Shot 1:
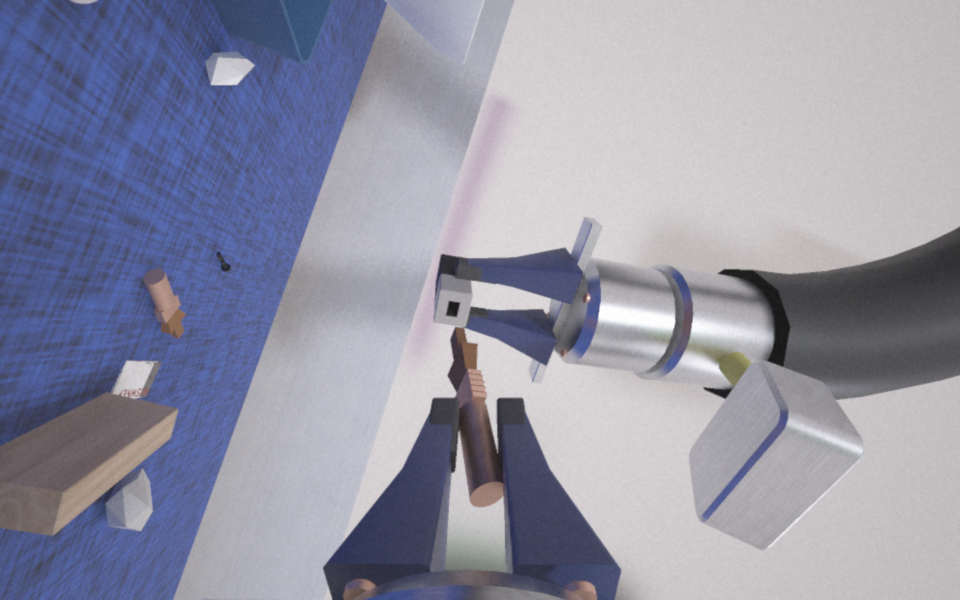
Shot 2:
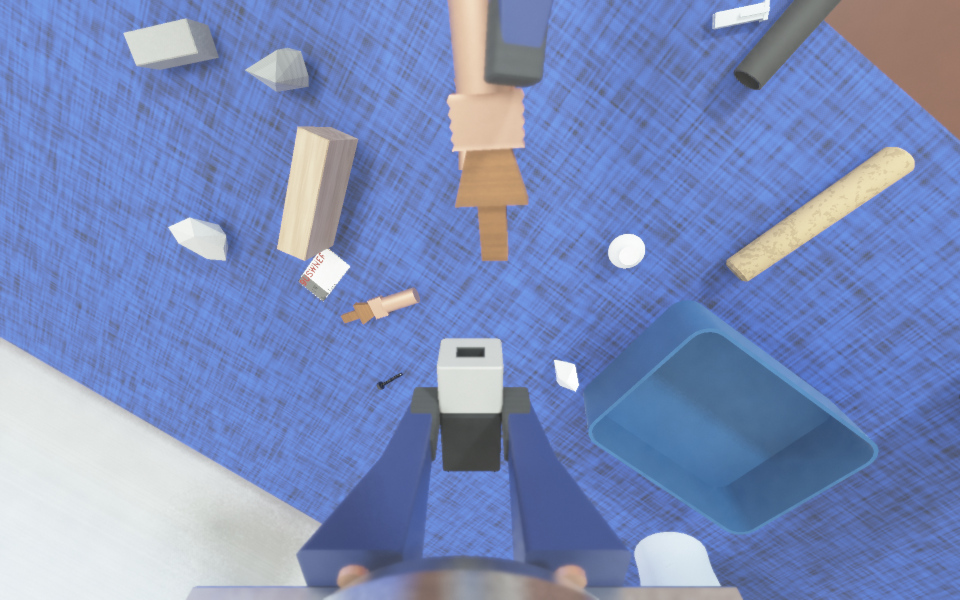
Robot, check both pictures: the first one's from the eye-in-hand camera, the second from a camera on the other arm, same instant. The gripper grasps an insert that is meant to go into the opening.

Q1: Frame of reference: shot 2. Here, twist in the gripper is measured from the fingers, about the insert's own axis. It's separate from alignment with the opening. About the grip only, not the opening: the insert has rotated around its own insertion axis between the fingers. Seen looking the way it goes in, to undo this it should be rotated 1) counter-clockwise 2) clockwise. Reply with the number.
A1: 1

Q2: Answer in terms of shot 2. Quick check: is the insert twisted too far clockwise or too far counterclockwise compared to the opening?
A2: clockwise

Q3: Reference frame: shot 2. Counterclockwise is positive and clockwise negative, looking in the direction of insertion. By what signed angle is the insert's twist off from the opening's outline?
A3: -6°

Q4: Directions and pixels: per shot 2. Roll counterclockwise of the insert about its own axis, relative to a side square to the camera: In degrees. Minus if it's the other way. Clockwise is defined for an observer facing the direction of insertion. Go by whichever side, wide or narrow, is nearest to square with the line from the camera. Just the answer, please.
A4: -6

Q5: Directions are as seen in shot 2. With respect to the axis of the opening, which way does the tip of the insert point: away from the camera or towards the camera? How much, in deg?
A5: Away, 7°

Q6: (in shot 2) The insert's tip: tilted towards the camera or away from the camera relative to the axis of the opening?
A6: Away

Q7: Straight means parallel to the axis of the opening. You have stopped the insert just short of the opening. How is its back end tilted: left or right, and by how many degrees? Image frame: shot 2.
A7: Left, 4°

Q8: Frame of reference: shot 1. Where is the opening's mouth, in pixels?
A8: [452, 309]

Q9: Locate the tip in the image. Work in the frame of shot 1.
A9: [457, 333]

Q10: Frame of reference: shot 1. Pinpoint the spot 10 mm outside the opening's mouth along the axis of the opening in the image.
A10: [453, 320]

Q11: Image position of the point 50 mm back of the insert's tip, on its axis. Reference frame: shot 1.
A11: [477, 440]

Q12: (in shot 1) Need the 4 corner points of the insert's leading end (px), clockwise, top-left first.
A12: [455, 326], [464, 327], [458, 340], [449, 339]

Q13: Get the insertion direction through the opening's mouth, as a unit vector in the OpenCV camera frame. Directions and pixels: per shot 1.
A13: [-0.07, -0.50, 0.86]

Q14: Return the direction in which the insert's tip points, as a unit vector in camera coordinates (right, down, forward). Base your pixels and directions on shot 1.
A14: [-0.17, -0.58, 0.80]

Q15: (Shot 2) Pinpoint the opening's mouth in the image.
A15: [470, 352]

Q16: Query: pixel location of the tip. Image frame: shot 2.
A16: [495, 257]

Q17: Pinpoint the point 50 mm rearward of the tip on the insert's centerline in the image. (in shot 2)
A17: [482, 31]

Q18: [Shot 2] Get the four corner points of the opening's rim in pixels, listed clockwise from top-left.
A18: [458, 347], [483, 347], [483, 356], [457, 356]

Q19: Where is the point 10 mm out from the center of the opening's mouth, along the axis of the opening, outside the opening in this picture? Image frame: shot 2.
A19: [470, 322]

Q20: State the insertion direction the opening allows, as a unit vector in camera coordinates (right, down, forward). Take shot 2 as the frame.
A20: [0.00, 0.90, 0.44]

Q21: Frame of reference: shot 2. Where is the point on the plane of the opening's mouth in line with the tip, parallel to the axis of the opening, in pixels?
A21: [493, 352]

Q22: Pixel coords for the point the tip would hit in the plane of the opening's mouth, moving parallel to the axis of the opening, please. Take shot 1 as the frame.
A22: [455, 296]
